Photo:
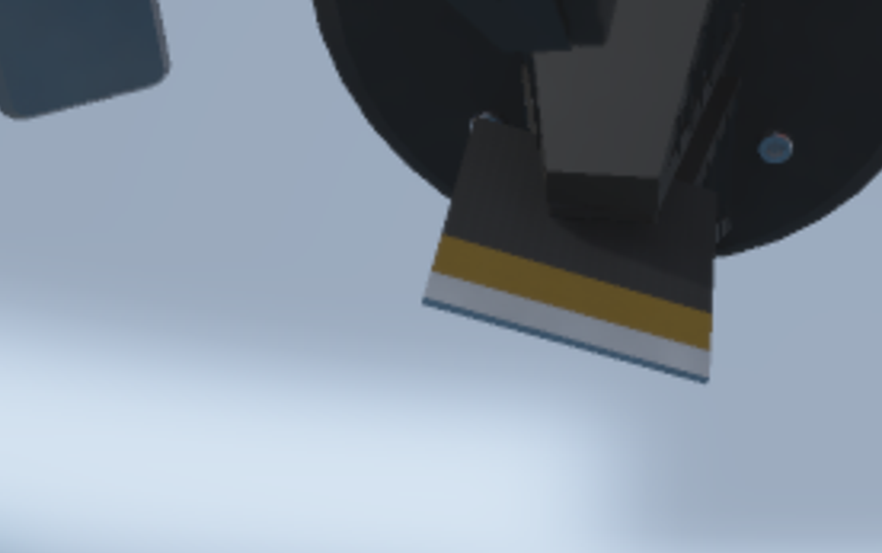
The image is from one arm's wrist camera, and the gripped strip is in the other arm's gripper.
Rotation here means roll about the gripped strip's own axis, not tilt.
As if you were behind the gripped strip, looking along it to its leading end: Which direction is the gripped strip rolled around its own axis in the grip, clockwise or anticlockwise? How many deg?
16.9 degrees anticlockwise

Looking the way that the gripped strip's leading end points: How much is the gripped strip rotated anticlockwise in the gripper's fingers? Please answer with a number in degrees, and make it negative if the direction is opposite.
16.9
